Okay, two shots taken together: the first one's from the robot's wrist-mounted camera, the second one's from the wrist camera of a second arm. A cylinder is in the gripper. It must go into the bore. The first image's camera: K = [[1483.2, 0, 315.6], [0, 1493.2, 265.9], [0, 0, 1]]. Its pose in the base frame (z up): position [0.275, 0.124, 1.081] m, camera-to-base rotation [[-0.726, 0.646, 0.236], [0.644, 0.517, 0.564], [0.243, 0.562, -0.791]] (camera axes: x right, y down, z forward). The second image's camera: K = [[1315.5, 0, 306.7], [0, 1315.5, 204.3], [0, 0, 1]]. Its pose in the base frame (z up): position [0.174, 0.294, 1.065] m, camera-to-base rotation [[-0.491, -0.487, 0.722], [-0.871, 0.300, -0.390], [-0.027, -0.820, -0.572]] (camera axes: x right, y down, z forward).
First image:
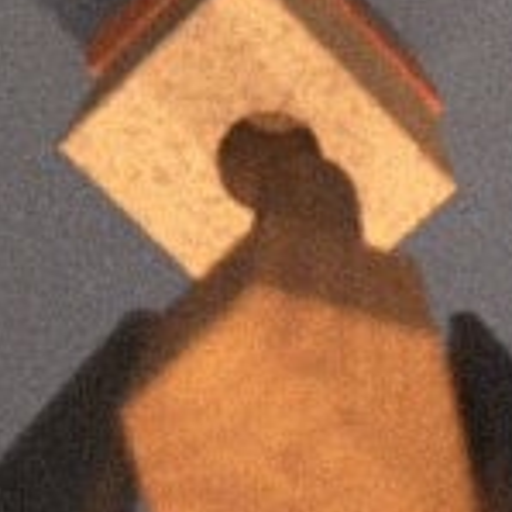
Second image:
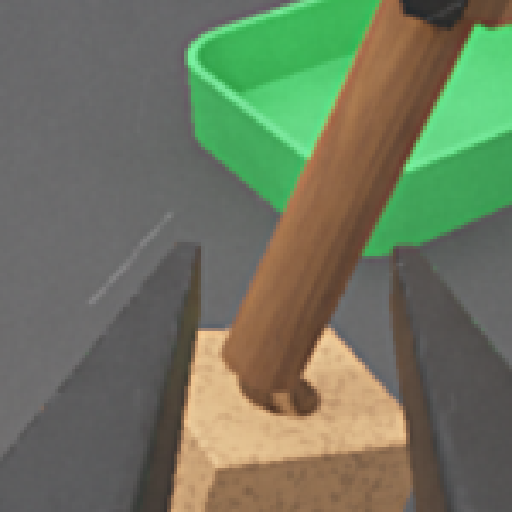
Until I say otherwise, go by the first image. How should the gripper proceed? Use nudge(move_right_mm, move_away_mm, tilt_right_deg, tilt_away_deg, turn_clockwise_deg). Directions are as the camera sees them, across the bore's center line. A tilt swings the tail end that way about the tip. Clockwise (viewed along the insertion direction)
nudge(-5.2, -3.6, 1, 7, 0)
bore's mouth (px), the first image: [269, 163]
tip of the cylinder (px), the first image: [308, 206]
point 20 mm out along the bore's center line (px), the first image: [265, 211]
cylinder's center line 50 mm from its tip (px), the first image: [304, 309]
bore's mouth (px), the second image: [279, 391]
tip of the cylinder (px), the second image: [260, 365]
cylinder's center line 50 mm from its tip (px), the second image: [391, 91]
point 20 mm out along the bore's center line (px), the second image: [314, 287]
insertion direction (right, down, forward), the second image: [-0.28, 0.87, 0.40]
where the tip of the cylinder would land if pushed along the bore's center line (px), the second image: [249, 397]
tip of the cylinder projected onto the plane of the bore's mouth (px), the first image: [308, 191]
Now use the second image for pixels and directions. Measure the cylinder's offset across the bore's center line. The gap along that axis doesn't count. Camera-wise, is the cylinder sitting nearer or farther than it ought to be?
nearer
